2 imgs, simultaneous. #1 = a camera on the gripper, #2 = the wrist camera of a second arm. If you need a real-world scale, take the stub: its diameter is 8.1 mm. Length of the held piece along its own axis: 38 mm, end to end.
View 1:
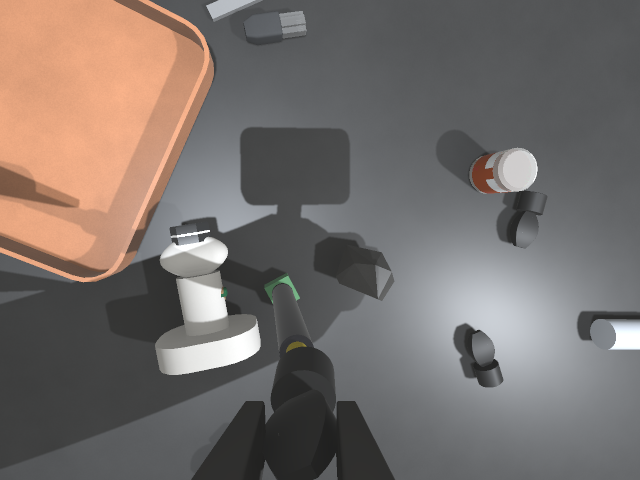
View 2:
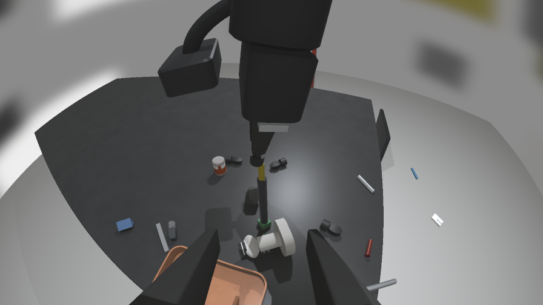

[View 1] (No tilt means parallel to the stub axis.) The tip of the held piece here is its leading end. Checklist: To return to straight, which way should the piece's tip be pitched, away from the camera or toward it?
The tip should be pitched 6° away from the camera.
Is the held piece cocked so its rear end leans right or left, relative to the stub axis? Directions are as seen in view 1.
left
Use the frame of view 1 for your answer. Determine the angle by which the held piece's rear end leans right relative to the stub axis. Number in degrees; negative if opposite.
-10
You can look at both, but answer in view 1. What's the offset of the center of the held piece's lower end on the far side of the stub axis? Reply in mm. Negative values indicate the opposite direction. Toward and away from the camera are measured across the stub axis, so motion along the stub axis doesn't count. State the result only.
-5
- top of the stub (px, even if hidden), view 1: x=304, y=384
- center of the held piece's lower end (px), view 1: x=305, y=372
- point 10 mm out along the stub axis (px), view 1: x=308, y=400
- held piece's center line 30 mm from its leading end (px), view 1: x=299, y=448
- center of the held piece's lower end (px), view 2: x=256, y=161
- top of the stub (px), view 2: x=260, y=163
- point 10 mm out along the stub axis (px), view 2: x=260, y=156
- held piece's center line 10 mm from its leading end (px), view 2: x=257, y=156
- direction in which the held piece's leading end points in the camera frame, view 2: [-0.15, 0.69, 0.71]
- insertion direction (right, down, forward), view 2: [0.00, 0.78, 0.63]
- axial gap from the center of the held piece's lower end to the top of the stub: 3 mm
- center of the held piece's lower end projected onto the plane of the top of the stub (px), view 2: x=256, y=163
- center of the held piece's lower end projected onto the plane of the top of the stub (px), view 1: x=303, y=368
